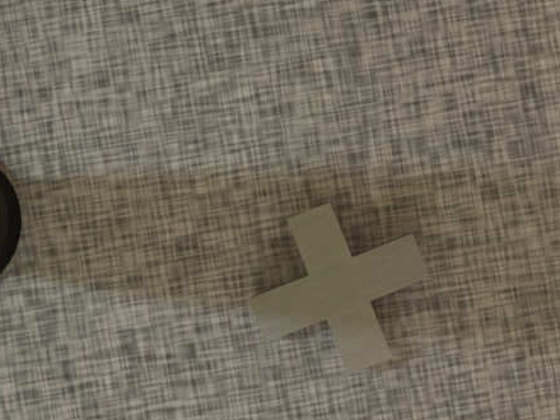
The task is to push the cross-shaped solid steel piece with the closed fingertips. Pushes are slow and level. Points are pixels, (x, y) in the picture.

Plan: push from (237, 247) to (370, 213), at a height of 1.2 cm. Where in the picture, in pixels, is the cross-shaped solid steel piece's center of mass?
(339, 286)

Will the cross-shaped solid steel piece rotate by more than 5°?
Yes
